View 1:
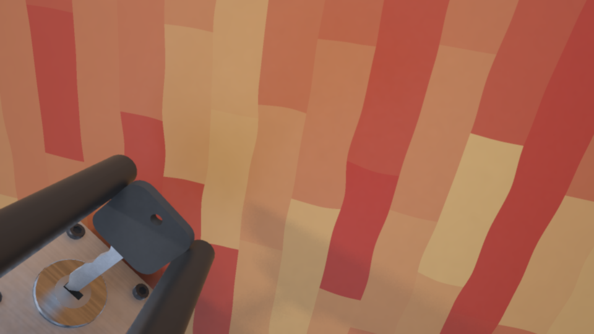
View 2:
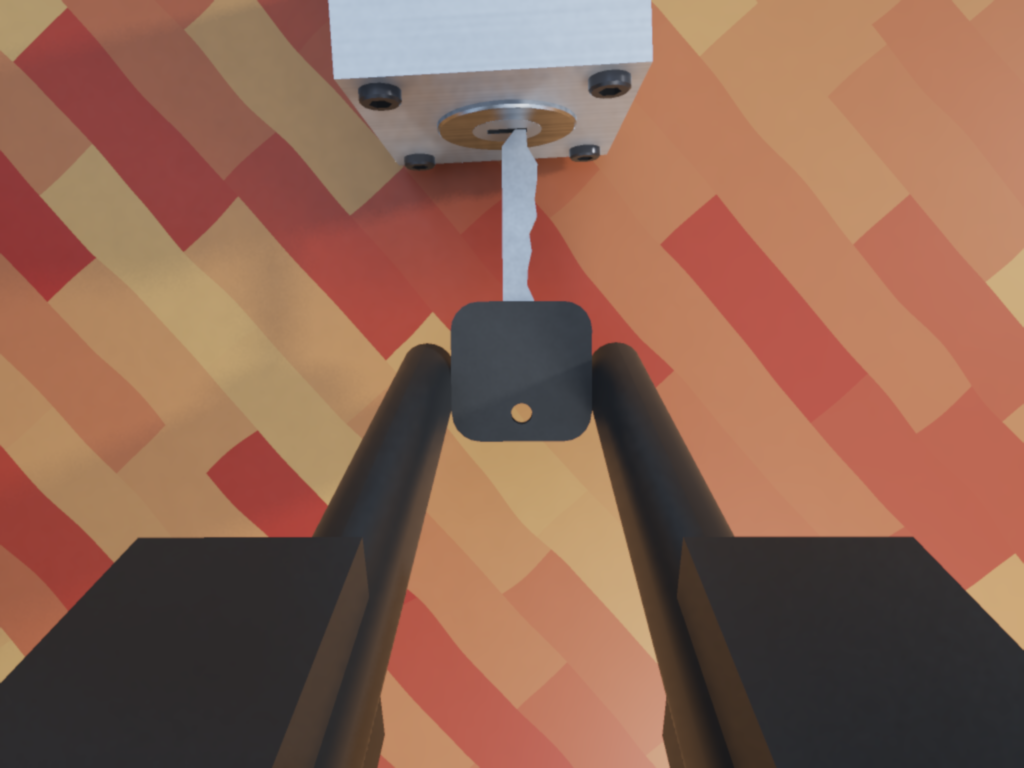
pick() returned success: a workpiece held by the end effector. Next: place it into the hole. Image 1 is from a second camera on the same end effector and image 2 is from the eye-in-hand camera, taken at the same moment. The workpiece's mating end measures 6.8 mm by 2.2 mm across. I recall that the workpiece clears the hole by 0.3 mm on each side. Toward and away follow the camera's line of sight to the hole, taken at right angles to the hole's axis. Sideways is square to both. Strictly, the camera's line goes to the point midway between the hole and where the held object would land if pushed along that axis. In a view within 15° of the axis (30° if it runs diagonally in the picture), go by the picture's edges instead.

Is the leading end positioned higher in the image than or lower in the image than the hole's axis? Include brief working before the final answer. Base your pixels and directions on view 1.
Leading end at (69, 285), hole at (73, 291)
Gap along the axis ≈ 0.2 mm
Pushed straight in, it lands at (68, 286)
Its miss has a component of 6.9 px toward the top of the picture
Scale that way ≈ 2.8 px/mm
Offset = 6.9 / 2.8 = 2.5 mm
Answer: higher
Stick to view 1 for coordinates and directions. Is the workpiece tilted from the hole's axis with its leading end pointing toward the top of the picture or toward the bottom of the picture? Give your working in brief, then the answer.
Leading end at (69, 285)
50 mm back along its center line: (153, 221)
If it were straight, that would be at (148, 216)
The difference has a component of 6.8 px toward the bottom of the picture
At about 3.26 px/mm, that's 6.8 / 3.26 = 2.1 mm
Its tail end leans asin(2.1 / 50) = 2° that way, so its leading end points toward the top of the picture
Answer: up
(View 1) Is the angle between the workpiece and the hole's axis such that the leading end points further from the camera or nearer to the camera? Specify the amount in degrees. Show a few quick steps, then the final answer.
If it were straight, the workpiece would be seen about 34° from end-on
It's seen about 34° from end-on
Its tail end leans 34 - 34 = 0°
Answer: 0°
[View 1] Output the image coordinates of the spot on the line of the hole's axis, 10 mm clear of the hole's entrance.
(87, 279)
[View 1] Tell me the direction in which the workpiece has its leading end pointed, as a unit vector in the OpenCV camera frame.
[-0.76, 0.52, 0.40]
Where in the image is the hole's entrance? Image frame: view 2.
(507, 130)
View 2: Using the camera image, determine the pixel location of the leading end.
(520, 131)
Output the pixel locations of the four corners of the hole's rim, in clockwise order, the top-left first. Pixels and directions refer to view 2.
(486, 129), (526, 127), (526, 132), (487, 134)
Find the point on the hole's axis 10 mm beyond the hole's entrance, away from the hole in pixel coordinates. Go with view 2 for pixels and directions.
(509, 185)
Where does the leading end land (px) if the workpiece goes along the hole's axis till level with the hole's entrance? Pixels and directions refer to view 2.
(520, 130)
